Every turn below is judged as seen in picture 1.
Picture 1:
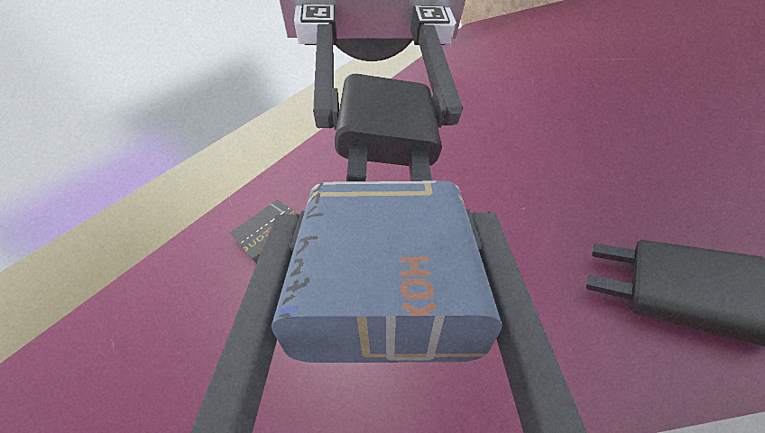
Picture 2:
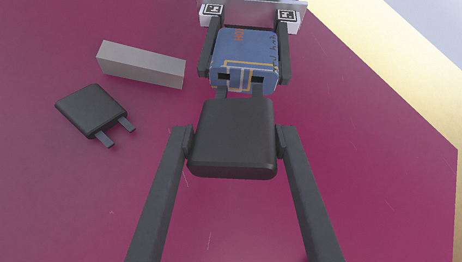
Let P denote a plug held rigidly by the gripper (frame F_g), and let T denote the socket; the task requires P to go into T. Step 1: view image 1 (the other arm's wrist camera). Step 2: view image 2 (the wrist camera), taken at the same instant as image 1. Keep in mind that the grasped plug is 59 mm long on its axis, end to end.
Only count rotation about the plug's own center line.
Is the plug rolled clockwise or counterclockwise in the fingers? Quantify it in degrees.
6.5° clockwise
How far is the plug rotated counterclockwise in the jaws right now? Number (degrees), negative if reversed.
-6.5
